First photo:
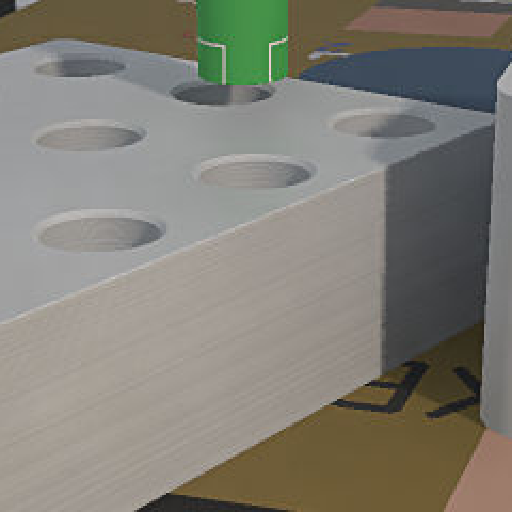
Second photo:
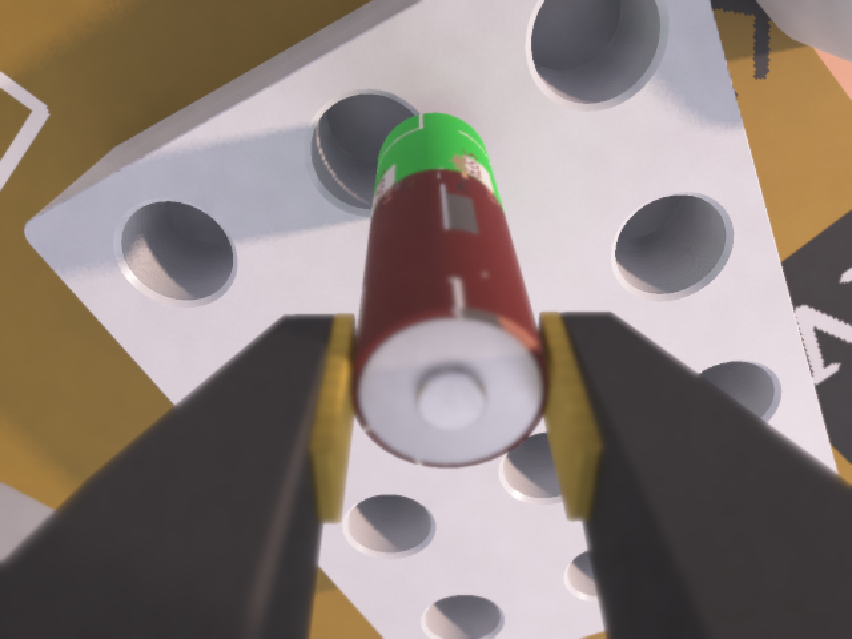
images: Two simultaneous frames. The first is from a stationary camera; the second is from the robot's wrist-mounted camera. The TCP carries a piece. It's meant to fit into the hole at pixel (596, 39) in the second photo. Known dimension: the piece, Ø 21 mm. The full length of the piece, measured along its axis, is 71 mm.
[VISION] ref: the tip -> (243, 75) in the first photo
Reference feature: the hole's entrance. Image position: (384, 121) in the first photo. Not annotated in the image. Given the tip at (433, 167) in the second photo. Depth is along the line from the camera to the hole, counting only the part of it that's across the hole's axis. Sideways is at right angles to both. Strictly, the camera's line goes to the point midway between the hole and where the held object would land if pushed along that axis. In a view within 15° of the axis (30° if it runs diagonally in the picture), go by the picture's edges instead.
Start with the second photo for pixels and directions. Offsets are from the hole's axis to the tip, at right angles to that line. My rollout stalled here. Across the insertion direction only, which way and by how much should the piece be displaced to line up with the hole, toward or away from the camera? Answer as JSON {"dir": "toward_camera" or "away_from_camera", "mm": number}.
{"dir": "toward_camera", "mm": 6}

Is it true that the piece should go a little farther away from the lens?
No
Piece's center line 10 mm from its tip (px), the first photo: (242, 32)
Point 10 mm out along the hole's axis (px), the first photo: (385, 77)
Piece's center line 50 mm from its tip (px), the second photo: (443, 300)
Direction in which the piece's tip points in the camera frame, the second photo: [-0.02, -0.53, 0.85]
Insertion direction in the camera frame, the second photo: [-0.01, -0.53, 0.85]
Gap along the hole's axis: 7 mm
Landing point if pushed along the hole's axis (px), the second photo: (432, 156)
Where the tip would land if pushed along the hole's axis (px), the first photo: (243, 103)
